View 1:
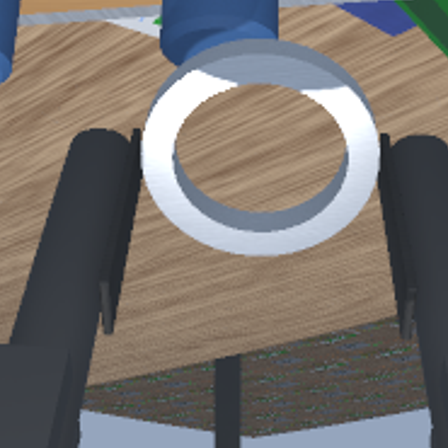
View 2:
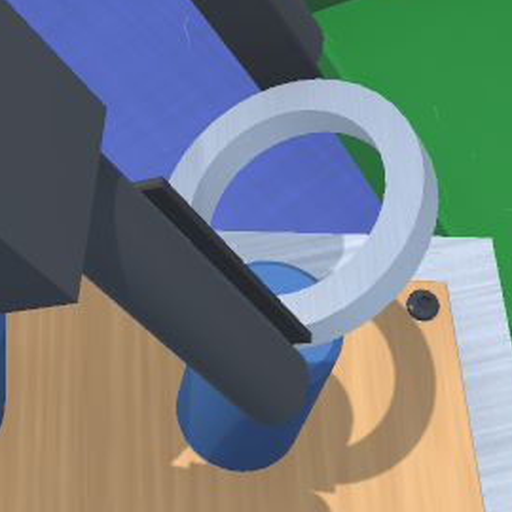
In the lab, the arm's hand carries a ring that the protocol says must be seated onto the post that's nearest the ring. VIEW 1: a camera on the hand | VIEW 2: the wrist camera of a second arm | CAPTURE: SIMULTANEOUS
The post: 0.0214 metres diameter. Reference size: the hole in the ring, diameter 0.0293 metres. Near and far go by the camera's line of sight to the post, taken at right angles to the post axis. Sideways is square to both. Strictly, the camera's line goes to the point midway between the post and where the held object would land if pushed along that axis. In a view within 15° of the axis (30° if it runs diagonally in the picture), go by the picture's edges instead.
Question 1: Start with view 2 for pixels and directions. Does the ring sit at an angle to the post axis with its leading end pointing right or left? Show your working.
Leading end at (301,220)
10 mm back along its center line: (271,185)
If it were straight, that would be at (315,183)
The difference has a component of 39.9 px left
At about 7.48 px/mm, that's 39.9 / 7.48 = 5.3 mm
Its back end leans asin(5.3 / 10) = 32° that way, so its leading end points right
Final answer: Right
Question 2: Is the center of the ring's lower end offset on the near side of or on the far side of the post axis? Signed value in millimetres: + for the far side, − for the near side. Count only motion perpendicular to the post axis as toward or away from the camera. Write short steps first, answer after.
View 2: leading end at (301,220), post at (274,319)
View 1: leading end at (260,142), post at (219,54)
Let g be the gap along the axis, d the offset away from view 2's camera, and s the offset to the right in view 2
s ≈ -1.6 mm
In view 2 it looks 14.2 mm out along the axis: 0.46 g + 0.89 d + 0.01 s = 14.2
In view 1 it looks 14.9 mm out along the axis: 0.87 g + 0.12 d + 0.48 s = 14.9
Solving: g = 17.0 mm, d = 7.2 mm
Final answer: 7.2
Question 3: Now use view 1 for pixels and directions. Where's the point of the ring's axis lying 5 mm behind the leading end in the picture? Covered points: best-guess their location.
(260,157)
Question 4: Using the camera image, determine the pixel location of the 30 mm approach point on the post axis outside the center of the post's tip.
(216,211)
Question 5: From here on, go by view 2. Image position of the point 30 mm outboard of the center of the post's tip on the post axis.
(314,219)
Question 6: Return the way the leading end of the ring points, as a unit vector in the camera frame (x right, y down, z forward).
[0.50, 0.52, 0.69]
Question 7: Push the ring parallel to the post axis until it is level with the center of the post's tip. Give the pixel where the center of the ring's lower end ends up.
(279,276)
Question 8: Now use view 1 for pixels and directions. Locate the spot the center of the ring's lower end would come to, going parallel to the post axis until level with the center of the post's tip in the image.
(260,55)
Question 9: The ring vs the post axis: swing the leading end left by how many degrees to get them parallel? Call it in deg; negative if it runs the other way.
1
